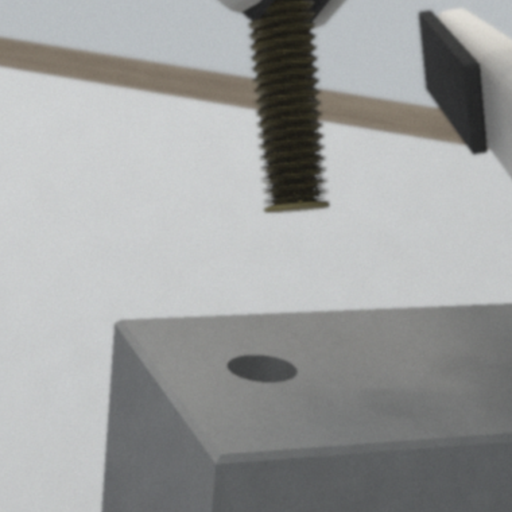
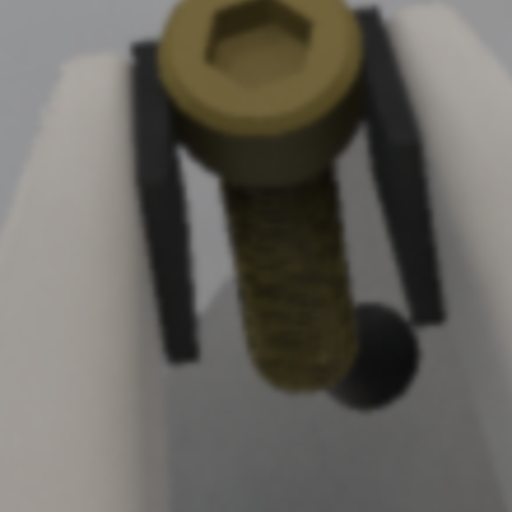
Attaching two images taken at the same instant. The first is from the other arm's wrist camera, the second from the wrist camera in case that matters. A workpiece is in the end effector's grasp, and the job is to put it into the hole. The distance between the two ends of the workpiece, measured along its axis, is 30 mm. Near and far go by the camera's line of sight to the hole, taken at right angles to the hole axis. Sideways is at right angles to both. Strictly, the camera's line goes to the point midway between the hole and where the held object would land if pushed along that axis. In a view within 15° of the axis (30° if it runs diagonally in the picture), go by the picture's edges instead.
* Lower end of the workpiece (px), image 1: [297, 210]
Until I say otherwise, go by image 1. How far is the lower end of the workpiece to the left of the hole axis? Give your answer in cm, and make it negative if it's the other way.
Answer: -0.2
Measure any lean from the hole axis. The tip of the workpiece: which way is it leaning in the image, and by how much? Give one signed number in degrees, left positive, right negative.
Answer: -11°
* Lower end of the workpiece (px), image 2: [302, 347]
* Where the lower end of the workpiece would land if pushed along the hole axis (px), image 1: [280, 373]
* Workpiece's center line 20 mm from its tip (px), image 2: [275, 156]
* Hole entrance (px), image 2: [366, 356]
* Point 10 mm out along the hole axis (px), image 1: [272, 262]
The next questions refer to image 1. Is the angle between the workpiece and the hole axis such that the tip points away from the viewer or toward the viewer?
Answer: Toward
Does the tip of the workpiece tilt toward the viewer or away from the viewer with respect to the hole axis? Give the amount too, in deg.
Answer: Toward, 19°
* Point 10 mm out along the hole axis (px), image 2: [322, 330]
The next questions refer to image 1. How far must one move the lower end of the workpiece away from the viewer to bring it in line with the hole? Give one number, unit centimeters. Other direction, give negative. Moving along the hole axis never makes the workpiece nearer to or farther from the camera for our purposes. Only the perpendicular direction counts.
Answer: 0.1
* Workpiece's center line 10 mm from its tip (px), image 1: [287, 94]
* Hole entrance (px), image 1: [262, 368]
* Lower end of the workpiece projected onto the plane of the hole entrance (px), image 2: [371, 386]
